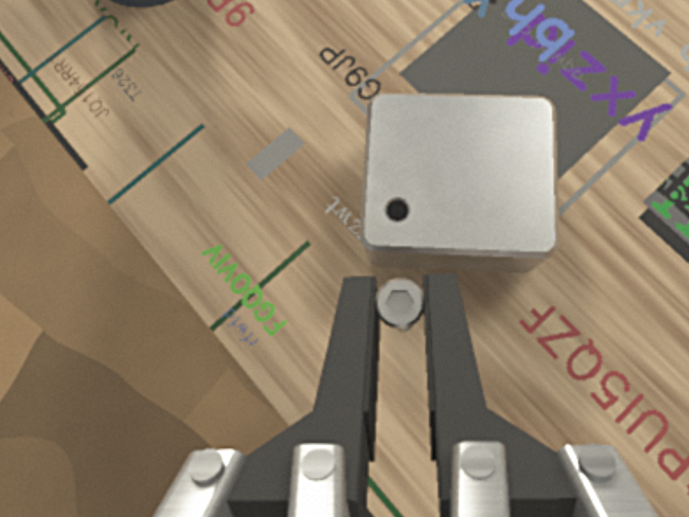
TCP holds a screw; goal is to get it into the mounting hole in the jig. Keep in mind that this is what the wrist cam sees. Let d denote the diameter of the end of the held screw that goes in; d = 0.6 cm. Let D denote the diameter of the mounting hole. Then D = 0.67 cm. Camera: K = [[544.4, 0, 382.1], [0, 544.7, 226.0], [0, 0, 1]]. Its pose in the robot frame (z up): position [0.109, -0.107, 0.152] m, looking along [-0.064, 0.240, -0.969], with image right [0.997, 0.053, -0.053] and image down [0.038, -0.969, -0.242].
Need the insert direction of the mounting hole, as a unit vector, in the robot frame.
[0.00, 0.00, -1.00]
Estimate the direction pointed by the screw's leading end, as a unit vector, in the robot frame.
[0.00, 0.00, -1.00]
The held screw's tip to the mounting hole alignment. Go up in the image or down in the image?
up
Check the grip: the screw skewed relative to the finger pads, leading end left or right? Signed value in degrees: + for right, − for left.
-1
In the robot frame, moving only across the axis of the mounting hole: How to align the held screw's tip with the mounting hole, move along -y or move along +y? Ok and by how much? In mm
+y, 33.3 mm
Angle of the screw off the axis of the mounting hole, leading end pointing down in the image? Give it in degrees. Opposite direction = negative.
0
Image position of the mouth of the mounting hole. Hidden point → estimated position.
[397, 209]
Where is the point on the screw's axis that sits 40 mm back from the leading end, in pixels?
[400, 304]
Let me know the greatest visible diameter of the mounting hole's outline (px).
23 px
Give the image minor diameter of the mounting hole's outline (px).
22 px
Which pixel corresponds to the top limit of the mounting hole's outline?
[397, 199]
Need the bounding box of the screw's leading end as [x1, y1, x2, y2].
[392, 309, 414, 331]
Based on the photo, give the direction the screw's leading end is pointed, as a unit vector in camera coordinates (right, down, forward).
[0.05, 0.24, 0.97]
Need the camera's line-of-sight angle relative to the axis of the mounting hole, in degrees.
16 deg
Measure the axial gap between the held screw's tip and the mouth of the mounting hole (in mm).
10.9 mm
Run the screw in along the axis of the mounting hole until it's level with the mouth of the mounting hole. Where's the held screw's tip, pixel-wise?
[404, 323]
